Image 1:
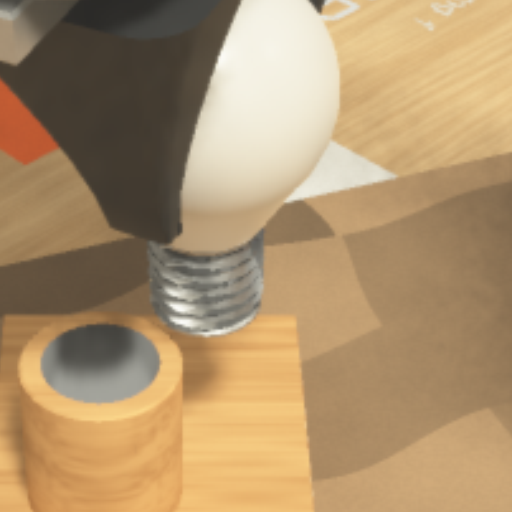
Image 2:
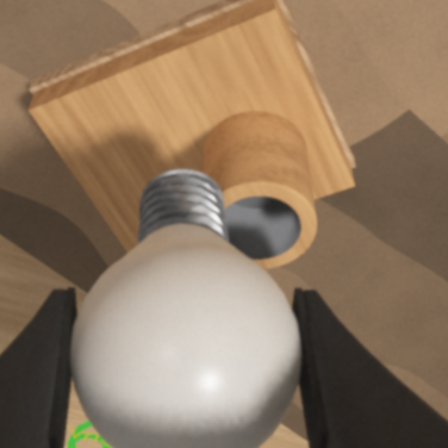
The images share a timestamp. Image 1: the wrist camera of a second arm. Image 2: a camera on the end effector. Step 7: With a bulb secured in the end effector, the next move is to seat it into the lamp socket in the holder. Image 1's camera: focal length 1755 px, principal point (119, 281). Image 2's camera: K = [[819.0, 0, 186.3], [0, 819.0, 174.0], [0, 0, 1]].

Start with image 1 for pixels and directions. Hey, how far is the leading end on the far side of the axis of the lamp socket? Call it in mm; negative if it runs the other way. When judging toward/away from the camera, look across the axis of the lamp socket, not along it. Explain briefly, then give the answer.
Image 1: leading end at (206, 301), lamp socket at (100, 362)
Image 2: leading end at (181, 200), lamp socket at (258, 228)
Let g be the gap along the axis, d the offset away from image 1's camera, and s the offset to the right in image 1
s ≈ 15.7 mm
In image 1 it looks 8.4 mm out along the axis: 0.75 g + 0.66 d - 0.03 s = 8.4
In image 2 it looks -14.7 mm across the axis (right is positive): -0.93 d - 0.36 s = -14.7
Solving: g = 3.3 mm, d = 9.7 mm
So: 9.7
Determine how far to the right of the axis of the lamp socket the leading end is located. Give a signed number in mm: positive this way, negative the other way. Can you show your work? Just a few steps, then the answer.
Leading end at (206, 301), lamp socket at (100, 362)
Gap along the axis ≈ 3.2 mm
Pushed straight in, it lands at (206, 318)
Its miss has a component of 106.5 px to the right
Scale that way ≈ 6.79 px/mm
Offset = 106.5 / 6.79 = 15.7 mm
So: 15.7
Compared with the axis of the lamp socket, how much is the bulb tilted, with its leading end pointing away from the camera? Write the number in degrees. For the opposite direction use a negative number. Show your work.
If it were straight, the bulb would be seen about 50° from end-on
It's seen about 47° from end-on
Its rear end leans 50 - 47 = 3° nearer to the camera, so its leading end points further from the camera
So: 3
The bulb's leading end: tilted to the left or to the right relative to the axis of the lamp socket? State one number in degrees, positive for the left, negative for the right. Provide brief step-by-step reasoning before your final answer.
Leading end at (206, 301)
30 mm back along its center line: (204, 140)
If it were straight, that would be at (209, 134)
The difference has a component of 5.3 px to the left
At about 7.29 px/mm, that's 5.3 / 7.29 = 0.7 mm
Its rear end leans asin(0.7 / 30) = 1° that way, so its leading end points to the right
So: -1
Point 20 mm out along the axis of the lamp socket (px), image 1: (96, 254)
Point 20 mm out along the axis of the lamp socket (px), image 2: (262, 299)
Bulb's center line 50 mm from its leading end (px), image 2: (187, 414)
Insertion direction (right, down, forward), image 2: [0.03, -0.61, 0.79]
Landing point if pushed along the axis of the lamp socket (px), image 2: (182, 190)
